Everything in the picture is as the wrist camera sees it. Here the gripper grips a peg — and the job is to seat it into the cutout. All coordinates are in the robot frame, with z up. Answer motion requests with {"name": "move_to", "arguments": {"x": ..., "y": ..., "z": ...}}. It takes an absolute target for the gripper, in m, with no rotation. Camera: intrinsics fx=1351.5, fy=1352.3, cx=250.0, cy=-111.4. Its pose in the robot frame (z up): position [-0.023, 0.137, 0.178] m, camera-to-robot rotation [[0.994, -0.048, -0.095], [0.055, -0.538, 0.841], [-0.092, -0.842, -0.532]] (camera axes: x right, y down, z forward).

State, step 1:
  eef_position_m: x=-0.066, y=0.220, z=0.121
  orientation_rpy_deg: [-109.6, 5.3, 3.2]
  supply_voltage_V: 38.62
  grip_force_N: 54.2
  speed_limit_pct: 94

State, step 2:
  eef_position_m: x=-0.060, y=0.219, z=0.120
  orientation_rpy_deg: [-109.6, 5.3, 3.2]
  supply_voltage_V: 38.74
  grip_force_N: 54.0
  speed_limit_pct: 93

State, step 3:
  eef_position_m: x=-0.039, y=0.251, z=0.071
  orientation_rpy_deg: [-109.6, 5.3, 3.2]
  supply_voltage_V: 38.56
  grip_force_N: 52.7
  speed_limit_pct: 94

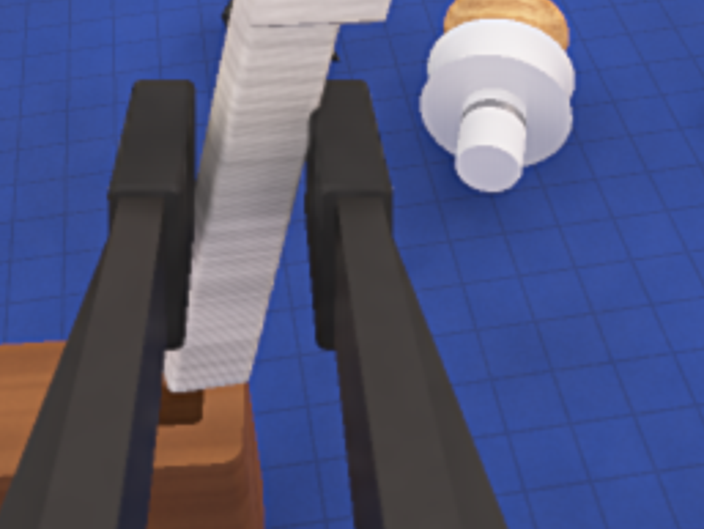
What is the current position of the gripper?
x=-0.039, y=0.251, z=0.071
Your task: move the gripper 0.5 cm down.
{"name": "move_to", "arguments": {"x": -0.039, "y": 0.251, "z": 0.066}}
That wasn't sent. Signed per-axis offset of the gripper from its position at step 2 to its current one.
x=0.021, y=0.032, z=-0.049
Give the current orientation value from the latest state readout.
[-109.6, 5.3, 3.2]
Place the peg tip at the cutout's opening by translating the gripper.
{"name": "move_to", "arguments": {"x": -0.046, "y": 0.254, "z": 0.061}}
